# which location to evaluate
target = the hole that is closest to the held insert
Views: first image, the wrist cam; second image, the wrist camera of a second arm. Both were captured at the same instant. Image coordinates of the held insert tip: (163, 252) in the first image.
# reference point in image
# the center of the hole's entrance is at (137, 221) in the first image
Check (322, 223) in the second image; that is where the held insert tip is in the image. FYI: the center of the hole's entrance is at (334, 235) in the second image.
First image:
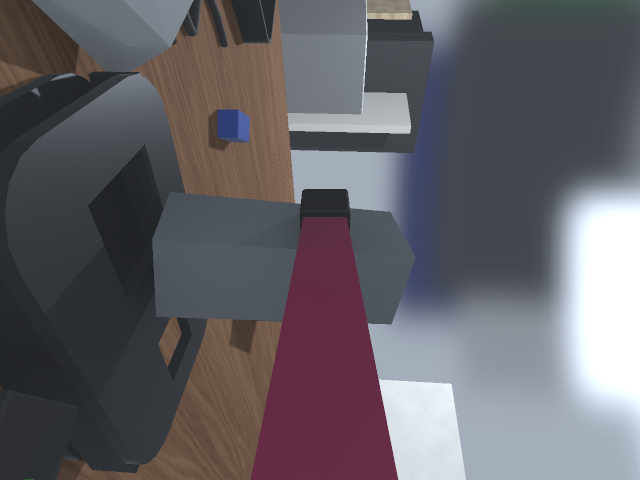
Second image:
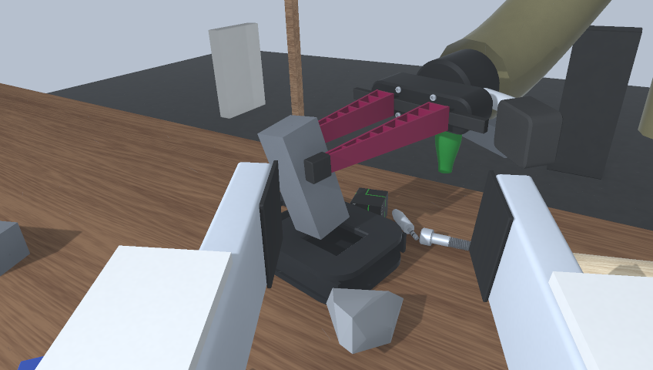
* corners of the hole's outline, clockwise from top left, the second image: (301, 237), (332, 218), (366, 233), (336, 254)
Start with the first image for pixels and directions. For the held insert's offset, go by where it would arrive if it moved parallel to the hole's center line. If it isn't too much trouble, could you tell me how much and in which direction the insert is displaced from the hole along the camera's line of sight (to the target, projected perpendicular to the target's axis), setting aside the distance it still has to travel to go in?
6.9 mm away from the camera
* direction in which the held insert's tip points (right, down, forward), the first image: [-0.98, -0.07, -0.20]
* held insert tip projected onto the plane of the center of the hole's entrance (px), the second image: (322, 229)
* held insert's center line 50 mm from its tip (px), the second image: (299, 160)
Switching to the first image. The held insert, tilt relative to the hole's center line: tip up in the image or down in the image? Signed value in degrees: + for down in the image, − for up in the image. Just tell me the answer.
-2
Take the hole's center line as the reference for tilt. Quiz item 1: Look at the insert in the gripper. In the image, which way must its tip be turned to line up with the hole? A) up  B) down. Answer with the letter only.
B
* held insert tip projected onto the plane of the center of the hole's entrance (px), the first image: (146, 251)
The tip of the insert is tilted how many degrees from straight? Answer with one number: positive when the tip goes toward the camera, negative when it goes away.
+15°
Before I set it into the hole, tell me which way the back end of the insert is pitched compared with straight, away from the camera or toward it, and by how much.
Away from the camera by 15°
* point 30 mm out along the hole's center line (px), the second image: (333, 197)
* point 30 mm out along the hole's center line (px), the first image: (236, 225)
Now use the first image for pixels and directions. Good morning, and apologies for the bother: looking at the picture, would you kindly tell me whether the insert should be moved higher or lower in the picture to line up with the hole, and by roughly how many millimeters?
Higher, by 8.9 mm
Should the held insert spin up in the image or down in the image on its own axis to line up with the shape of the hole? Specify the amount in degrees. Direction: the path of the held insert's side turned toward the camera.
down, 5°
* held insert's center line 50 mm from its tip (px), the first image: (320, 262)
